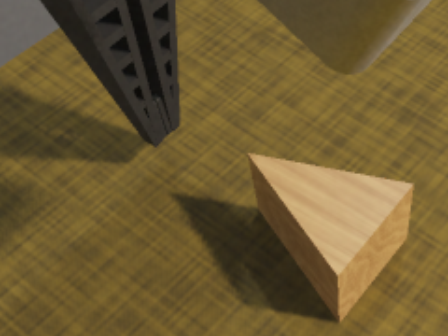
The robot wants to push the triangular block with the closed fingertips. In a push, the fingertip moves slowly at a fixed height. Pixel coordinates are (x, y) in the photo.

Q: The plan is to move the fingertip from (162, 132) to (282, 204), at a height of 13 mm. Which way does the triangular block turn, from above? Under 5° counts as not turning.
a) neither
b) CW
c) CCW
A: a
